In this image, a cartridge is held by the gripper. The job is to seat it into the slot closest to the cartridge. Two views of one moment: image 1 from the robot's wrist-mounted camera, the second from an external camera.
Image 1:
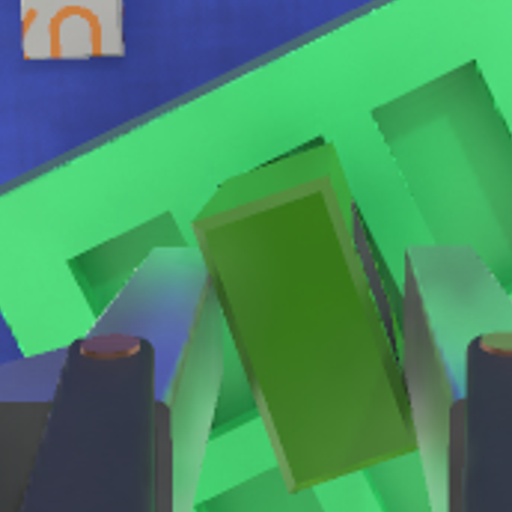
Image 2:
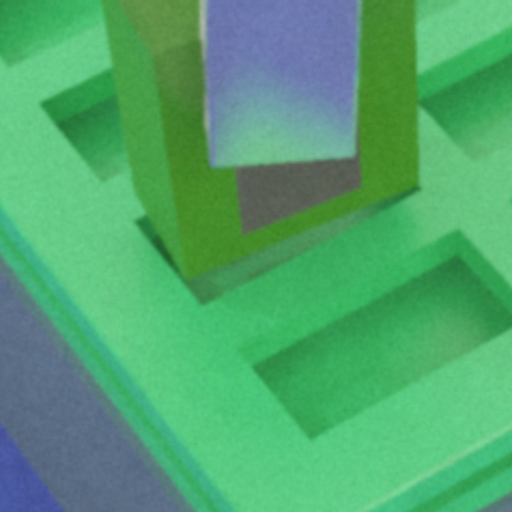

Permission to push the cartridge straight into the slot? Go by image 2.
No. Turn the cartridge 7° counterclockwise, as seen from its back end. Then slide it straight in.
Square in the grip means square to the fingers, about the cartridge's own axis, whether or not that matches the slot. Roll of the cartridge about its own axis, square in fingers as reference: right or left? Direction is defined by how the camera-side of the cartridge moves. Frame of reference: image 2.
right
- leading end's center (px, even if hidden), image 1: (317, 264)
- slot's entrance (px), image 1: (320, 261)
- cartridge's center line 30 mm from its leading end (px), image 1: (311, 316)
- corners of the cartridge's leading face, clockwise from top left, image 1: (238, 183), (327, 152), (396, 345), (308, 376)
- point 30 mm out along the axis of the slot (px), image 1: (316, 313)
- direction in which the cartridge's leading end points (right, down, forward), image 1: [-0.01, -0.07, 1.00]
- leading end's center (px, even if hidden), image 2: (277, 195)
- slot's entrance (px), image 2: (278, 205)
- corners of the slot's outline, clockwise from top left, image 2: (132, 220), (350, 108), (423, 189), (201, 306)
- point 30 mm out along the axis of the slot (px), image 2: (263, 28)
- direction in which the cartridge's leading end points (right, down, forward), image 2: [0.04, 0.54, 0.84]
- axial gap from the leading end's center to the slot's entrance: 2.2 mm
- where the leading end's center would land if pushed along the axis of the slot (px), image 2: (278, 207)
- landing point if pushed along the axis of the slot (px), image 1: (318, 261)
